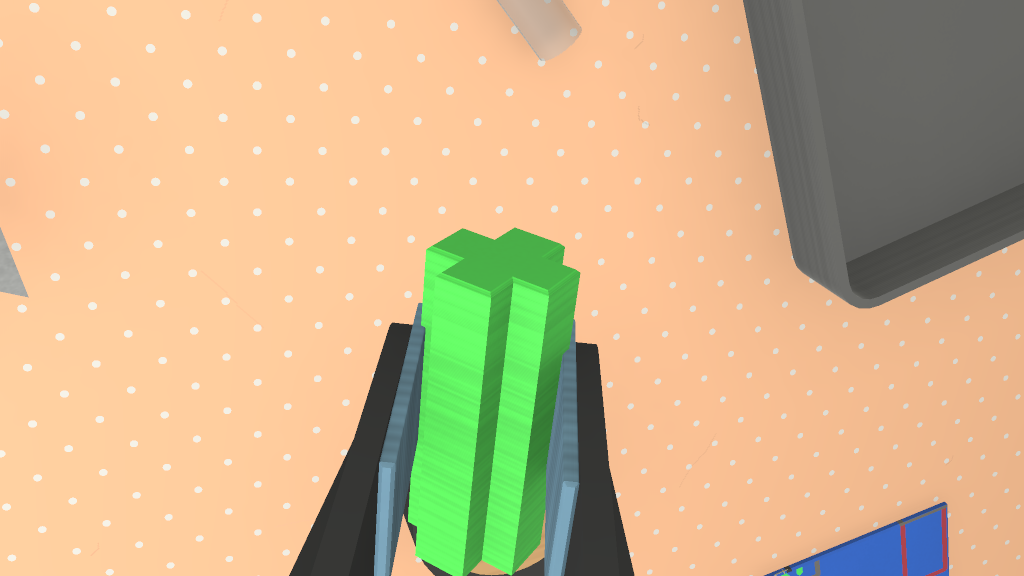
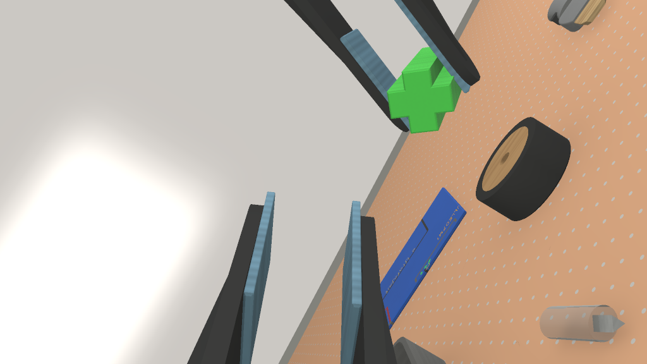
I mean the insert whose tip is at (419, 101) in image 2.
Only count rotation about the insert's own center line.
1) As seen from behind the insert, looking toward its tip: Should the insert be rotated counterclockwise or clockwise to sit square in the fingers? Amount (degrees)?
29.2 deg clockwise
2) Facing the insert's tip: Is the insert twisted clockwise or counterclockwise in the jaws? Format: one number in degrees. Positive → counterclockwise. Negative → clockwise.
-29.2
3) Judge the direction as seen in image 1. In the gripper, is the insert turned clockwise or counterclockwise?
clockwise
